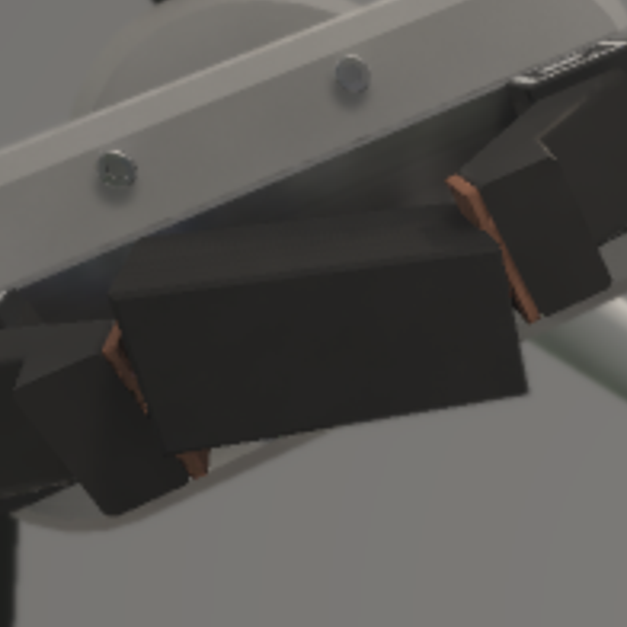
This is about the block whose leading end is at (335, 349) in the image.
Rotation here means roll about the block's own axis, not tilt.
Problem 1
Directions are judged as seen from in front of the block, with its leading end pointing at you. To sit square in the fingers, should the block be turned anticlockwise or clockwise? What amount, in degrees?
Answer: Anticlockwise, 16°
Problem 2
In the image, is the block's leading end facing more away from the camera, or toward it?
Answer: Toward
